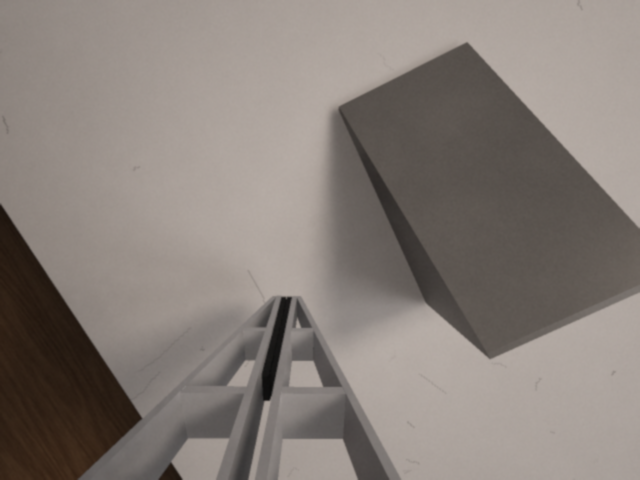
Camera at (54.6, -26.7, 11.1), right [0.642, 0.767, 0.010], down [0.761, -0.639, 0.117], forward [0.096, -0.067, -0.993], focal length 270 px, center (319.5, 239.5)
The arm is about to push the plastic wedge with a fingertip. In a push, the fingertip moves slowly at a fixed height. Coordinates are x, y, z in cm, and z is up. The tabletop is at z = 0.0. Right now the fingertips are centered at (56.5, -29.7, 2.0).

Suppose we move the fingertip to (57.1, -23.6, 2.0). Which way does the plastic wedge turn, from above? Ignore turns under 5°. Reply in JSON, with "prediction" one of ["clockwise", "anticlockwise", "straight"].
{"prediction": "clockwise"}

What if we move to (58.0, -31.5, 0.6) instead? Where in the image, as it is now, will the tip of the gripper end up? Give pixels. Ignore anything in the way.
(281, 347)

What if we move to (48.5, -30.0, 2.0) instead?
(116, 128)
